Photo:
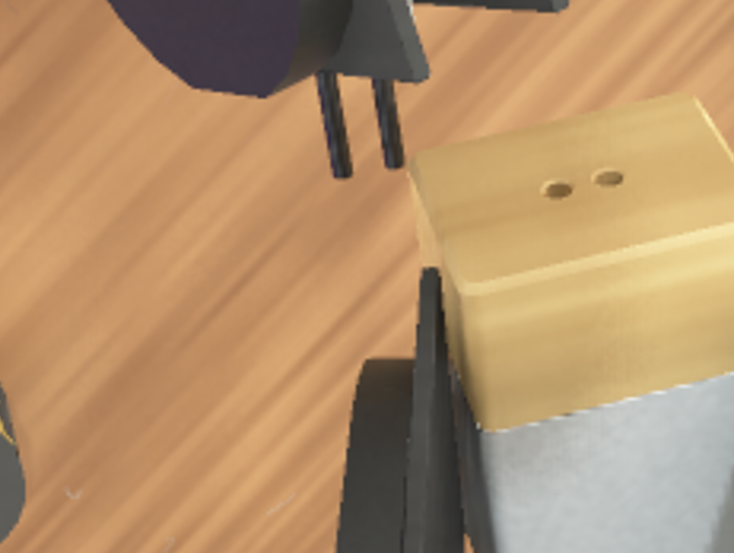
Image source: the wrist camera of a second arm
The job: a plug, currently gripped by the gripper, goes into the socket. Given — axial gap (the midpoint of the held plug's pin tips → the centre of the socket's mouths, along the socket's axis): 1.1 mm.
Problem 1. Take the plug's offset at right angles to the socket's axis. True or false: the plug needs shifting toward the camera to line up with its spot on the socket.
True
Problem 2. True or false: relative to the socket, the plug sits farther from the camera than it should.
True
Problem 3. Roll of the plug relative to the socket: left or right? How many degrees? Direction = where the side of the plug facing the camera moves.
4° left
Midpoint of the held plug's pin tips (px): x=369, y=169
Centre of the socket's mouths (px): x=583, y=182
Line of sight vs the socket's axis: 56°
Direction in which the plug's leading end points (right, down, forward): [0.09, 0.84, 0.54]
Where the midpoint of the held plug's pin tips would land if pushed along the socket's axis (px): x=372, y=187
